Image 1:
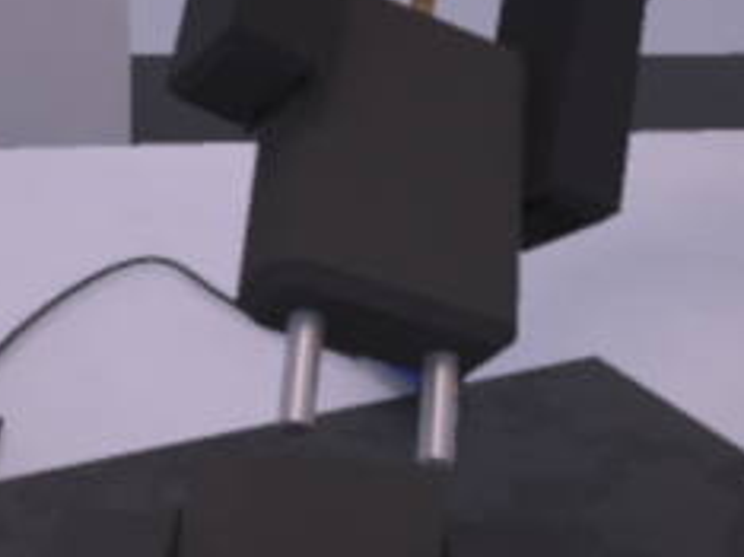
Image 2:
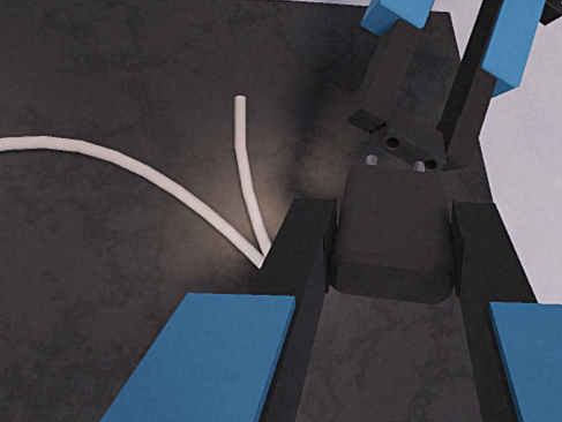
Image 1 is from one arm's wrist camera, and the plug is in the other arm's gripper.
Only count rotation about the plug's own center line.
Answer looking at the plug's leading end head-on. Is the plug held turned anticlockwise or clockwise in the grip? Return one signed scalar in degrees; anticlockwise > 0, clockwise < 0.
7.4
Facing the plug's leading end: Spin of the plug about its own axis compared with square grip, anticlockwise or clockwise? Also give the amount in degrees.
anticlockwise, 7.4°
